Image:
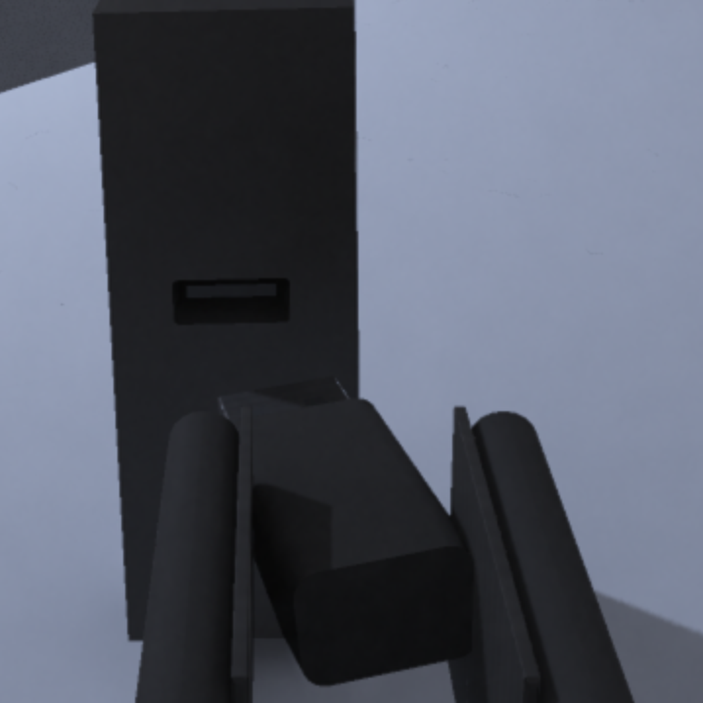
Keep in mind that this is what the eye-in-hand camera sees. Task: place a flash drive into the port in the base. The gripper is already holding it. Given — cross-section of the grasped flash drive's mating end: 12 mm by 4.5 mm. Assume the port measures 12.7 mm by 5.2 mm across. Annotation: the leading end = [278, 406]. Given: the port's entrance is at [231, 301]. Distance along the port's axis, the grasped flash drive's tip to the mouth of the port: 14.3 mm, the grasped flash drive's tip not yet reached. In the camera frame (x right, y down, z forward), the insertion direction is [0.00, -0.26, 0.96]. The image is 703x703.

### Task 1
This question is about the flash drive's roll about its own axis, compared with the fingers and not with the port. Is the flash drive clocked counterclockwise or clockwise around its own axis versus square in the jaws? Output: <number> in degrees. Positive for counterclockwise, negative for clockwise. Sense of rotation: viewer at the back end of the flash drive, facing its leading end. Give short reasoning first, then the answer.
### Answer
Across its leading end, its midline runs from [219, 417] to [337, 395]
Square in the fingers, that would run from [219, 410] to [337, 402]
So it's rolled about 7° counterclockwise
Answer: 7

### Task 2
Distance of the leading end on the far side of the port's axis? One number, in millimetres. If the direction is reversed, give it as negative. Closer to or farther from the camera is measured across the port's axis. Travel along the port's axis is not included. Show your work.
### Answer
Leading end at [278, 406], port at [231, 301]
Gap along the axis ≈ 14.3 mm
Pushed straight in, it lands at [277, 345]
Its miss has a component of 43.2 px to the far side
Scale that way ≈ 8.56 px/mm
Offset = 43.2 / 8.56 = 5.0 mm
Answer: 5.0

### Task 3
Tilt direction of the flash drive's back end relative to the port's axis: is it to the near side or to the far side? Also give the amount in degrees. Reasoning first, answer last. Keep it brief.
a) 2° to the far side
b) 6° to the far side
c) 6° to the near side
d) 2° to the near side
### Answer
Leading end at [278, 406]
30 mm back along its center line: [350, 544]
If it were straight, that would be at [281, 579]
The difference has a component of 32.0 px to the near side
At about 11.03 px/mm, that's 32.0 / 11.03 = 2.9 mm
Its back end leans asin(2.9 / 30) = 6° that way, so its leading end points to the far side
Answer: c

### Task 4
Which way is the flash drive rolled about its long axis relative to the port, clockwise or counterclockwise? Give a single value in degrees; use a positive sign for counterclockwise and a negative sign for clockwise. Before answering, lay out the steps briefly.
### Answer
Across its leading end, its midline runs from [219, 417] to [337, 395]
Matched to the port, that would run from [219, 412] to [337, 400]
So it's rolled about 5° counterclockwise
Answer: 5

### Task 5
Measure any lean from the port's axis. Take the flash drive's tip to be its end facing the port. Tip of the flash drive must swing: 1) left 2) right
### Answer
2

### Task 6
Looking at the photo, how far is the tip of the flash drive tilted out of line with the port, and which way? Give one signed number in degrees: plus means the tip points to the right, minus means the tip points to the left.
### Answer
-11°
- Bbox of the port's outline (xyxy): [171, 277, 290, 325]
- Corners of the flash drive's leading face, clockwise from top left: [216, 395], [334, 374], [339, 416], [222, 438]
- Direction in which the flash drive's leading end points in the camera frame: [-0.18, -0.17, 0.97]
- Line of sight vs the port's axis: 23°
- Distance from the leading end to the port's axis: 7.2 mm
